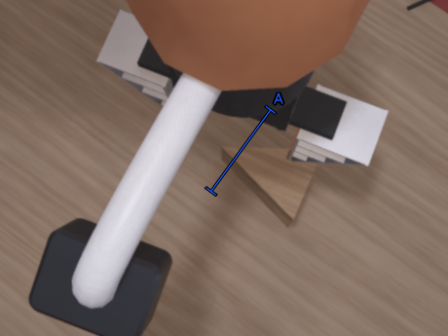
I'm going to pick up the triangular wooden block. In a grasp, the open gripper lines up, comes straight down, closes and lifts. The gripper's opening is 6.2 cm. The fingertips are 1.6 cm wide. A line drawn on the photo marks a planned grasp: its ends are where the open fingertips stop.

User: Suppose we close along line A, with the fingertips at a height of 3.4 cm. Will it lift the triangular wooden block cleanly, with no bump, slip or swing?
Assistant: Yes
